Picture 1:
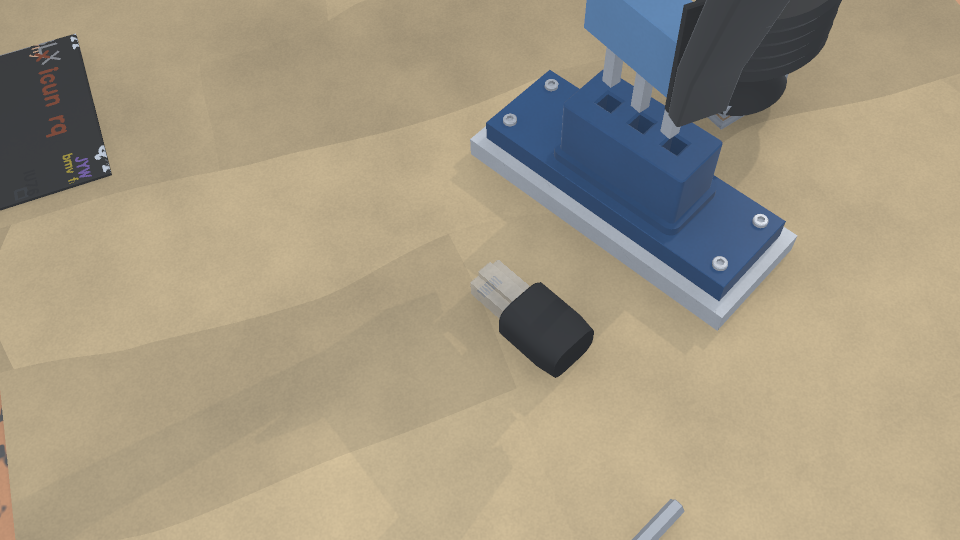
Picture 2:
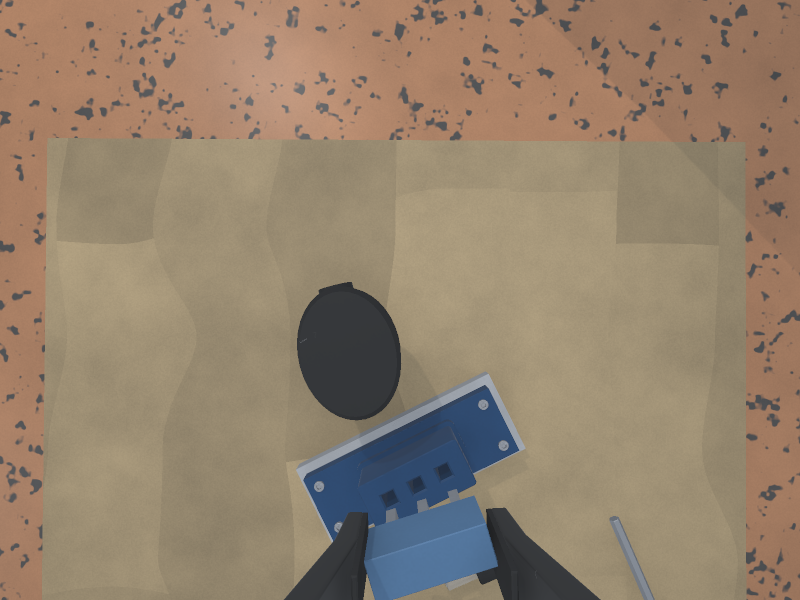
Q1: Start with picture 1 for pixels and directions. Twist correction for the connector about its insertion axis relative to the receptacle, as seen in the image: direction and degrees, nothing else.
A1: counterclockwise 9°

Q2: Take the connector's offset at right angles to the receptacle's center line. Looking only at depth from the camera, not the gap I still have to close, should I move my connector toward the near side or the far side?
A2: Toward the far side.

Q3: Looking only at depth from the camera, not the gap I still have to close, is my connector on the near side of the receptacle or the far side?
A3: It's on the near side.

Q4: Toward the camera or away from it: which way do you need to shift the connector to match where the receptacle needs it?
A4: Away

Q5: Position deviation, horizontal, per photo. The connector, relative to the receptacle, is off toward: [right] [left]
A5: Left

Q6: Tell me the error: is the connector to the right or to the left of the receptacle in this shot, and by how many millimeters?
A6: To the left, 1 millimeter

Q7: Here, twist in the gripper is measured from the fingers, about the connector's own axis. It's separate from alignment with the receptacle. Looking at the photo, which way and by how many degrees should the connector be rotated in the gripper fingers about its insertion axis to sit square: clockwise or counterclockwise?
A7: clockwise, 15°

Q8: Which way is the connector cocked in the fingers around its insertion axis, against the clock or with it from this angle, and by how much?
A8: Against the clock, 15°

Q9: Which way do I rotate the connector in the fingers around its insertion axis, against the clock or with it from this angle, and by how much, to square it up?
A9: With the clock, 15°
